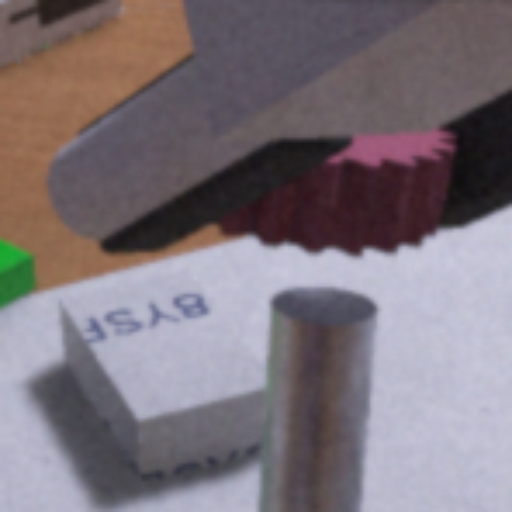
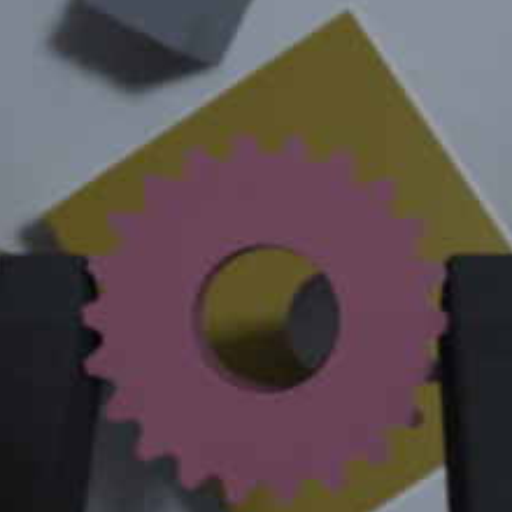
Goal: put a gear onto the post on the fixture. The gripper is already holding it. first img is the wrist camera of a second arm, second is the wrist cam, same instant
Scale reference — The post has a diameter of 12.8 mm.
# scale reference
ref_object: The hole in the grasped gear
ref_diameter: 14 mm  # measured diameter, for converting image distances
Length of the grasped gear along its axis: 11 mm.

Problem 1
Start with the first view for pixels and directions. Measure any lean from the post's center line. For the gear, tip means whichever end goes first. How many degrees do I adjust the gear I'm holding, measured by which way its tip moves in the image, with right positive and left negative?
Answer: 6°

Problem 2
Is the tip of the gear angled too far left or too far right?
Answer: Too far left

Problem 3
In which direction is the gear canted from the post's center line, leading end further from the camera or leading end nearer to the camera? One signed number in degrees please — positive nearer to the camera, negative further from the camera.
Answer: -1

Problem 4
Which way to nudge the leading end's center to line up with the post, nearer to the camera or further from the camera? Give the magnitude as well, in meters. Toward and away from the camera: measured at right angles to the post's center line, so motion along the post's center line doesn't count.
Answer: further, 0.0038 m

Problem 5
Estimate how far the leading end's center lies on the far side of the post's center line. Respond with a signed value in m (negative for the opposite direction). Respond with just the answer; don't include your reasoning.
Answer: -0.0038

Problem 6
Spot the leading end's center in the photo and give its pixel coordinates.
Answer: (288, 199)

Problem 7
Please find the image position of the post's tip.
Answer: (324, 305)

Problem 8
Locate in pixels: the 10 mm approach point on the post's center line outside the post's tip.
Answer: (329, 225)

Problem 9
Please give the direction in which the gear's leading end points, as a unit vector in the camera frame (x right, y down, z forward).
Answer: [-0.15, 0.93, 0.34]

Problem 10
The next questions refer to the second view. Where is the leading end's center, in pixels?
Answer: (271, 316)

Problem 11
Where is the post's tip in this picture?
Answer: (343, 322)

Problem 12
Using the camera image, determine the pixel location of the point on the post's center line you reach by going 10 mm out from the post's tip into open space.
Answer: (336, 318)

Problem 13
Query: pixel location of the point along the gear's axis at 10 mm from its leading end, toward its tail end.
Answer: (266, 318)

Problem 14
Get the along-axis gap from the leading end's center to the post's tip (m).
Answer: 0.0141 m

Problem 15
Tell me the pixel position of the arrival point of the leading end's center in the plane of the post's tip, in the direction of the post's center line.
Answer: (287, 323)

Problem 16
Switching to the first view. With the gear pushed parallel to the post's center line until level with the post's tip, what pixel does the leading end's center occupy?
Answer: (281, 313)

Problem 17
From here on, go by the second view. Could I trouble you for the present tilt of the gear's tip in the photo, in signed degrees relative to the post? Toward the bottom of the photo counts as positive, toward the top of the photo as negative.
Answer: -4°

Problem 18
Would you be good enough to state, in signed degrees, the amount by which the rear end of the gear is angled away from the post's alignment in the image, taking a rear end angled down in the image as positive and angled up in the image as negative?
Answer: +4°
